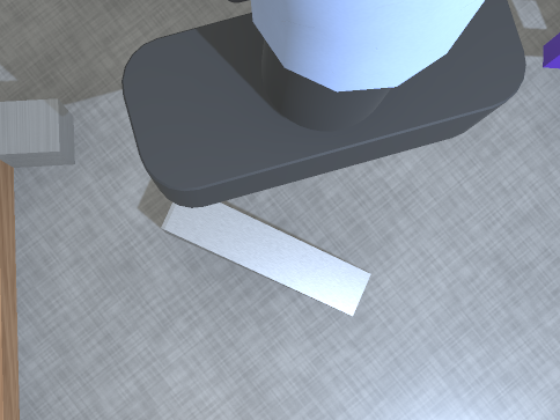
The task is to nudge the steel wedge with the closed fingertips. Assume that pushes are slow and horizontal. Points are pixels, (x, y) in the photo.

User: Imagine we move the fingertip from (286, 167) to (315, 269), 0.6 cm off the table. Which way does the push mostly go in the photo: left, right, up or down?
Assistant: down

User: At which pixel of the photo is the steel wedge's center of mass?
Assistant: (244, 241)

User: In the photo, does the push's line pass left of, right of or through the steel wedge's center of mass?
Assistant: Right of it

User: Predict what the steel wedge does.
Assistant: It slides, and turns clockwise by about 15° (seen from above).
